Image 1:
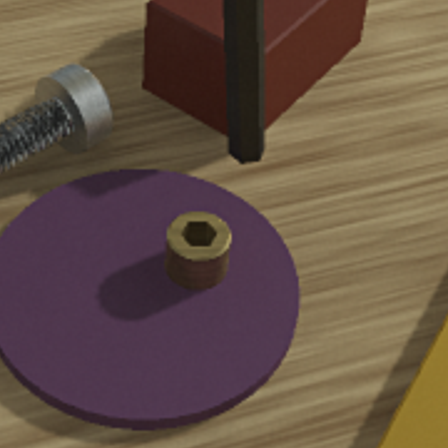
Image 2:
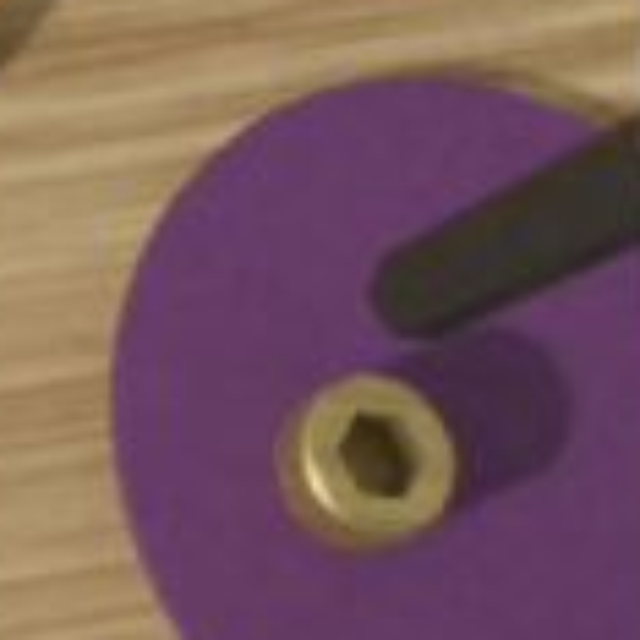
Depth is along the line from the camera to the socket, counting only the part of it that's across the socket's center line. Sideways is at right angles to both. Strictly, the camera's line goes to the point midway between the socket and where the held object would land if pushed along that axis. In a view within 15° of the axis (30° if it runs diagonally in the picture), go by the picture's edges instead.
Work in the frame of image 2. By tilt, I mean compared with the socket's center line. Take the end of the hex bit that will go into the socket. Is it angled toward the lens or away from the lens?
Toward the lens
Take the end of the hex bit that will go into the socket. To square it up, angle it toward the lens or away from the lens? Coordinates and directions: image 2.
Away from the lens
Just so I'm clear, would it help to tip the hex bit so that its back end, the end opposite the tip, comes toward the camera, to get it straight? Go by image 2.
Yes
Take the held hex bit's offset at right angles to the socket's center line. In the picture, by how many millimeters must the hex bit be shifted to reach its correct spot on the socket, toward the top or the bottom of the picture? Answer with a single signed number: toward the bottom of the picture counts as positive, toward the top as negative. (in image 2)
+7.3 mm
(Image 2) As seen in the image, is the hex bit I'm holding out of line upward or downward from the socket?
upward
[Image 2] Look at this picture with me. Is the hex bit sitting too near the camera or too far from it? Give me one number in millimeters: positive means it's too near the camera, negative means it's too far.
+1.8 mm
